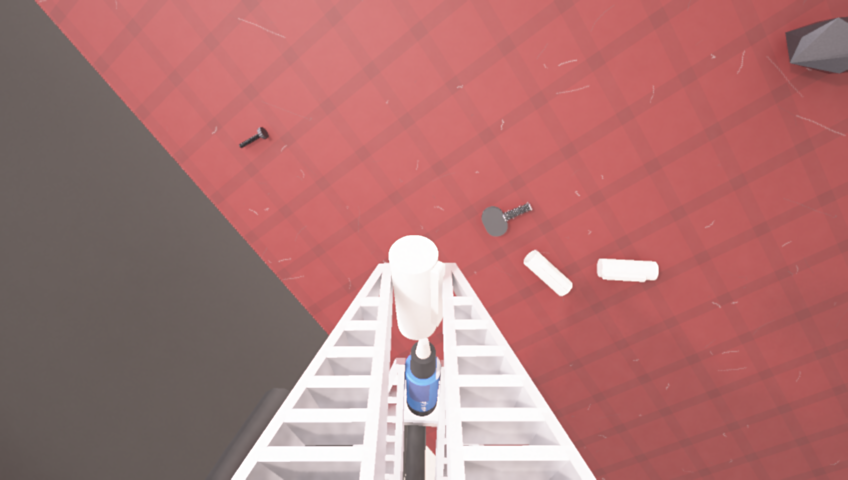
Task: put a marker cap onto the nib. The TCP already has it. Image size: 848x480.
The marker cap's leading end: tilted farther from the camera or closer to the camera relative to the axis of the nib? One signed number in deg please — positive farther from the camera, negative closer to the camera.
-1

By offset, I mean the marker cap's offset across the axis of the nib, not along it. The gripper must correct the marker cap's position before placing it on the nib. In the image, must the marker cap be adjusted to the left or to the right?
To the right

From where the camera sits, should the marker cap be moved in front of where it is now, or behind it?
in front

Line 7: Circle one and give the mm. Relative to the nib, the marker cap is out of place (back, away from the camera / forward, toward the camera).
Back, away from the camera, 3.2 mm

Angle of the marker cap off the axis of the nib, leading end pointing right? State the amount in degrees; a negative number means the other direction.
+2

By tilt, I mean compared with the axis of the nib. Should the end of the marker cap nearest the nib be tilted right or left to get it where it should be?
left
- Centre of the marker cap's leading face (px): [417, 322]
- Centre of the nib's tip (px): [423, 340]
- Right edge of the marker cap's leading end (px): [436, 322]
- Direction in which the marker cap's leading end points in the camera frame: [0.02, 0.65, 0.76]
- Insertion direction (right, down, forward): [-0.01, 0.64, 0.77]
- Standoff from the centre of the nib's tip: 8.2 mm
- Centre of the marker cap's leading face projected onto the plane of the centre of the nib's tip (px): [417, 333]
